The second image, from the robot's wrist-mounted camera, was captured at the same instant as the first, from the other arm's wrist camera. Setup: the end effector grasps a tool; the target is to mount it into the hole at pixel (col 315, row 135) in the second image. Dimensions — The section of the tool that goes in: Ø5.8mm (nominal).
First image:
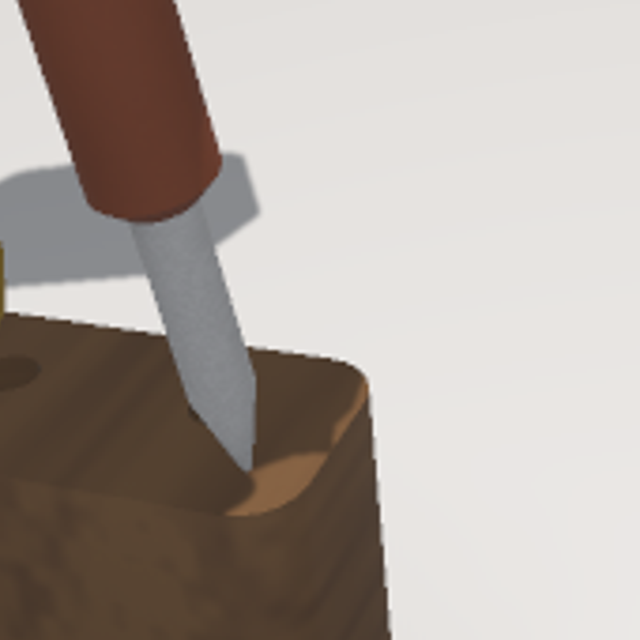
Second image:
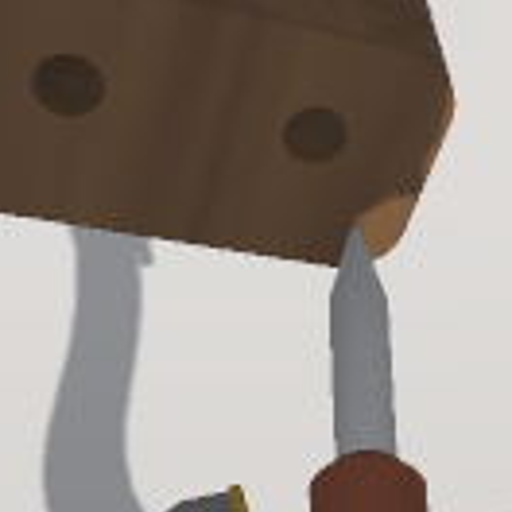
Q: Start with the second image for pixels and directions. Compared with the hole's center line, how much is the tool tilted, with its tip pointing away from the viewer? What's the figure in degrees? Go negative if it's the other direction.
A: -5
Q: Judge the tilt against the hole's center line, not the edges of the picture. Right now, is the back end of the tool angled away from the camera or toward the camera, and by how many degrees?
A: Away from the camera, 5 degrees
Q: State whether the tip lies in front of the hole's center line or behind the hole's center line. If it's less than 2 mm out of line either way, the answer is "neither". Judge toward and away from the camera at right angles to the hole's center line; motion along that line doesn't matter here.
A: behind
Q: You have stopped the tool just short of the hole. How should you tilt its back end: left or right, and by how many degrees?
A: Right, 9°
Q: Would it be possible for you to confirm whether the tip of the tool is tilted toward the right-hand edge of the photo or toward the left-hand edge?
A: It is tilted toward the right-hand edge.
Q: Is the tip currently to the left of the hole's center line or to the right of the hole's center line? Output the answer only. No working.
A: right
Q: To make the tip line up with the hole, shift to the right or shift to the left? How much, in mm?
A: 1.6 mm left
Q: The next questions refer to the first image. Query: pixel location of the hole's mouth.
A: (222, 406)
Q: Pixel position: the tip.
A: (247, 468)
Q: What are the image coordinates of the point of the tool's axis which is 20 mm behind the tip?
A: (186, 279)
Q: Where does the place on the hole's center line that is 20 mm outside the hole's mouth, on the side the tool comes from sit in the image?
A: (197, 210)
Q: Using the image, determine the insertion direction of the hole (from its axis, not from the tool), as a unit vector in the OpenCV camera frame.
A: [0.08, 0.91, 0.41]
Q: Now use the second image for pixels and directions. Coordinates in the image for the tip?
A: (354, 230)
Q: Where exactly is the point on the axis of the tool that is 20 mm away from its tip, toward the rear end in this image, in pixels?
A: (363, 399)
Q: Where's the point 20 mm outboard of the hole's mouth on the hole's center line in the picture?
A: (352, 294)
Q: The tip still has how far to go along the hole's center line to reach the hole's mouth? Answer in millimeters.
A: 0.8 mm
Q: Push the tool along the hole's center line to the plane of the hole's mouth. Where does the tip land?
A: (353, 224)
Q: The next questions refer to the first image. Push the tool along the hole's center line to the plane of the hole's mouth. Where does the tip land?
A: (248, 476)
